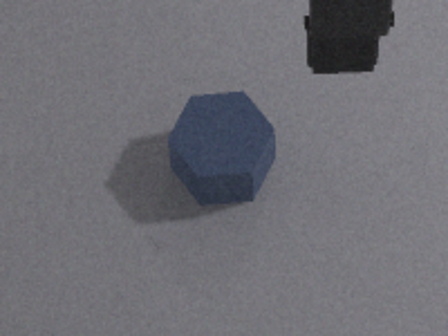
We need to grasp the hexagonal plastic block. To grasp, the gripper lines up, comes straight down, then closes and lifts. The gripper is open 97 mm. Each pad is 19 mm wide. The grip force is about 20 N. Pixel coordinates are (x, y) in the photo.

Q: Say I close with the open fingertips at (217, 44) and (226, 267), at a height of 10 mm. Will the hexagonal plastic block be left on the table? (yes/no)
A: no
